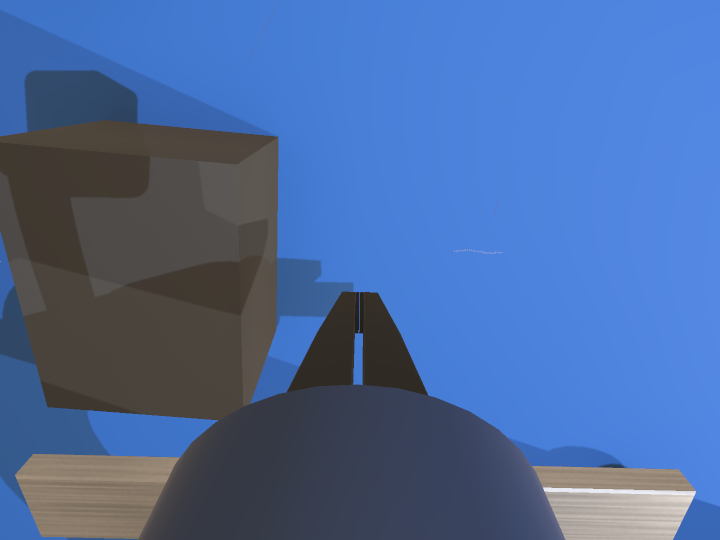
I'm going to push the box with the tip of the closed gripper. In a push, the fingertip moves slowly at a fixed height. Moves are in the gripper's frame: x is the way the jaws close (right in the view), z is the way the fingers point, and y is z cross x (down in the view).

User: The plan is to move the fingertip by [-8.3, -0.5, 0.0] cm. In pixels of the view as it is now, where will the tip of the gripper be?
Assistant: [148, 283]

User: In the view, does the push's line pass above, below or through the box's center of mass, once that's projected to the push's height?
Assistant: Through it

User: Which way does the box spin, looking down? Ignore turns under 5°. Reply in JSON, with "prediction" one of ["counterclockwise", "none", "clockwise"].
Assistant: {"prediction": "none"}

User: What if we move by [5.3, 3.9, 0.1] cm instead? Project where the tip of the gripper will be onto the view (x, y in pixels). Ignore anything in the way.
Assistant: [478, 379]

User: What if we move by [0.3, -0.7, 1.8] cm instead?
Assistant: [367, 265]

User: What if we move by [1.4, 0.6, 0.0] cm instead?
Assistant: [393, 312]

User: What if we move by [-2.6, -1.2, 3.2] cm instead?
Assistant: [304, 242]

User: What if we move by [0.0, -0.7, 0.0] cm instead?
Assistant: [360, 283]

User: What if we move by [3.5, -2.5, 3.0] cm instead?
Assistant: [442, 218]

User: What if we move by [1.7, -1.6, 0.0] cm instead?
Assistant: [404, 262]

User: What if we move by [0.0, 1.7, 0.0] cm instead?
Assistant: [358, 335]
